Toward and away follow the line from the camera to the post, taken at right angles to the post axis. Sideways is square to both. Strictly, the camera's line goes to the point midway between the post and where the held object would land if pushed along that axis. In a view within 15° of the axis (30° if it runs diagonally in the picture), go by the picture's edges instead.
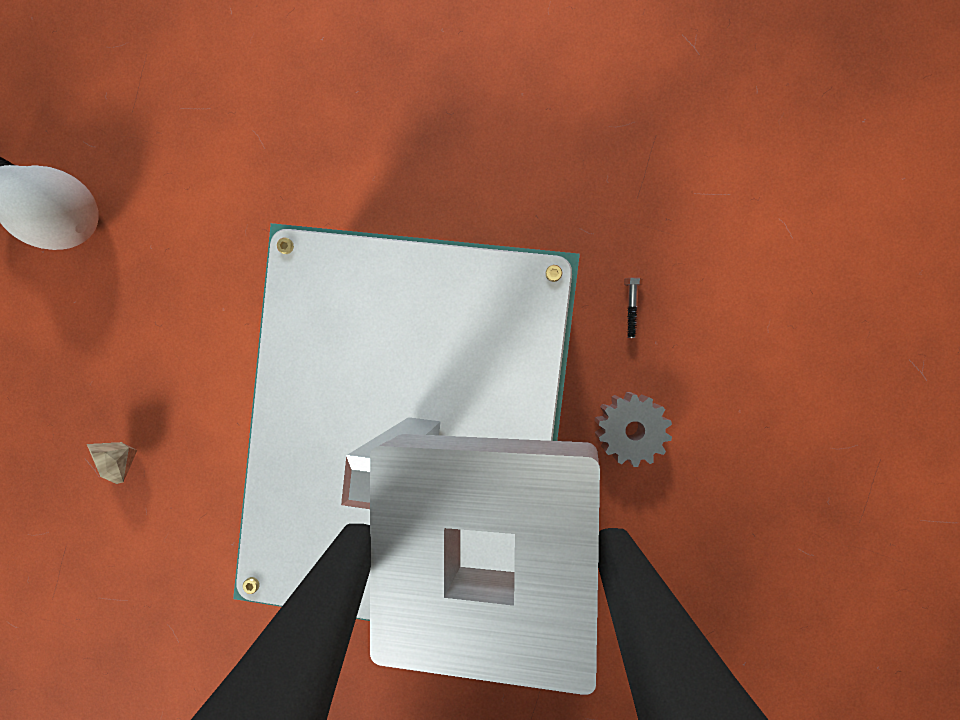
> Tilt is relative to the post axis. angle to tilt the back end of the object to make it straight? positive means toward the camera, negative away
+4°
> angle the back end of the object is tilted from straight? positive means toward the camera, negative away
-4°
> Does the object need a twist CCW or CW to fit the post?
It needs a 6° twist CW.
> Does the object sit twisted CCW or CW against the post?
It sits twisted 6° CCW.
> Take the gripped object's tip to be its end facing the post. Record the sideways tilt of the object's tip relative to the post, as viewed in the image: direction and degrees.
Right, 5°
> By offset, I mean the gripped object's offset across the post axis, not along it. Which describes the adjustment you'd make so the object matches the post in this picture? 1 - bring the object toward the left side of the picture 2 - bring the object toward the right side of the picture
1
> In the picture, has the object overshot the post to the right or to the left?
It has overshot to the right.
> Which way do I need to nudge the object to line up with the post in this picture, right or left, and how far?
Left, 24.2 mm
